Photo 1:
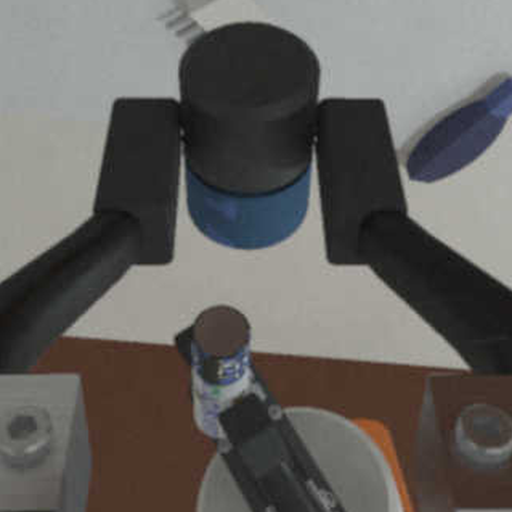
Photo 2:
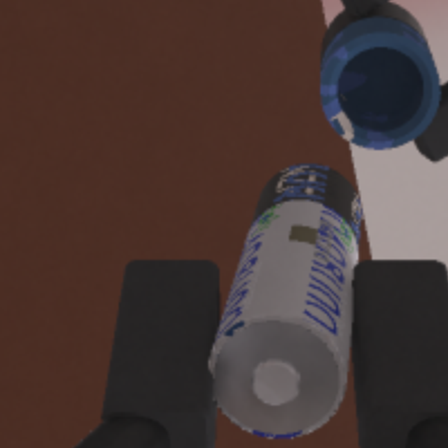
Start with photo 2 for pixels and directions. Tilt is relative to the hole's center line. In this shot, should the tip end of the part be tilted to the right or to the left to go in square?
It should be tilted to the left.
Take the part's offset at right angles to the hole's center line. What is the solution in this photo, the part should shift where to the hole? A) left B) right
B
